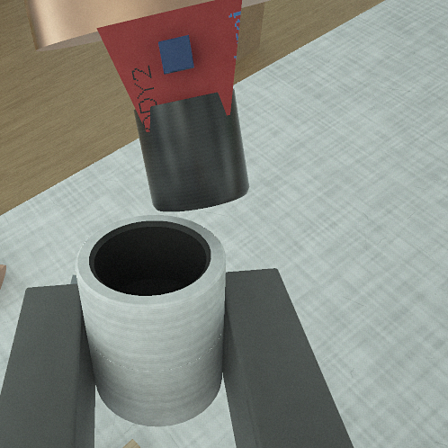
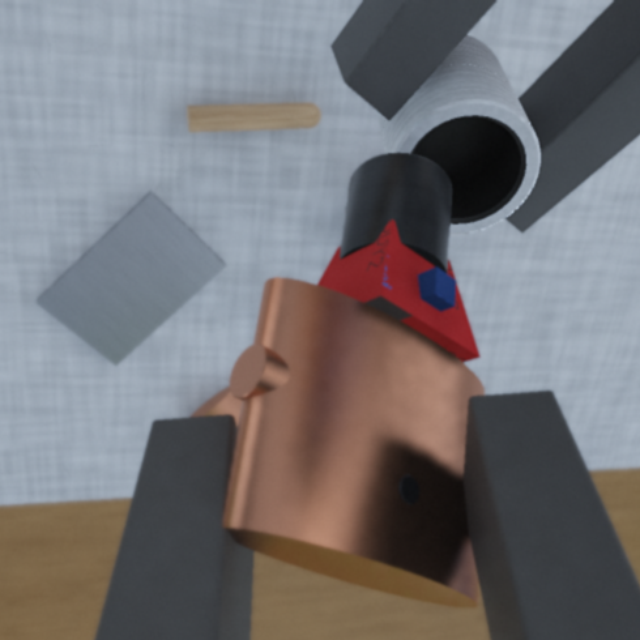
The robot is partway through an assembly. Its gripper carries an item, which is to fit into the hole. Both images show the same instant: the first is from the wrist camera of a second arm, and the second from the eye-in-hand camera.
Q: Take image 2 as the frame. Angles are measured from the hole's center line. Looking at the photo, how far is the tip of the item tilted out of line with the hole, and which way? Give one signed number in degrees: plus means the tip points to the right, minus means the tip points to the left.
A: 15°
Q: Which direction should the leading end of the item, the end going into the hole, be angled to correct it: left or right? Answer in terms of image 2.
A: left
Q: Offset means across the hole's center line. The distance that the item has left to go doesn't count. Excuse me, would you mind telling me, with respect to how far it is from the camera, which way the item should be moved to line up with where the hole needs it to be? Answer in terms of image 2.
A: Farther from the camera
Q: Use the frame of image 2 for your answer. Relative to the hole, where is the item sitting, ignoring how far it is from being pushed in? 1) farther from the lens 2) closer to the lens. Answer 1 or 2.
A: 2
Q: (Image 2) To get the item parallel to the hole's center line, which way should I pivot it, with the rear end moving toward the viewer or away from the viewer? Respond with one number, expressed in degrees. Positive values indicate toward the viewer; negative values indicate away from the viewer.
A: +18
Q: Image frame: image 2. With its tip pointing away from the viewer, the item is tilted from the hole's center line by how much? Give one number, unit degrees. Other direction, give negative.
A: -18
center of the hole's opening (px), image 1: (149, 254)
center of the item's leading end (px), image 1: (201, 199)
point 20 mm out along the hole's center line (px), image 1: (139, 115)
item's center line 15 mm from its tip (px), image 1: (181, 88)
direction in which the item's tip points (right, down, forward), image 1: [0.20, 0.95, 0.24]
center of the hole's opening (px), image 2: (465, 172)
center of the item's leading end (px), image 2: (400, 185)
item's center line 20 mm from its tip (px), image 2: (387, 318)
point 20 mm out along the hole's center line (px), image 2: (493, 258)
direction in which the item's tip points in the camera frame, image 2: [0.13, -0.89, 0.44]
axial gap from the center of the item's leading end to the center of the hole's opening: 0.48 cm
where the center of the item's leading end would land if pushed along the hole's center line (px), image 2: (396, 167)
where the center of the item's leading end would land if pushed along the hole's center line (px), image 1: (201, 227)
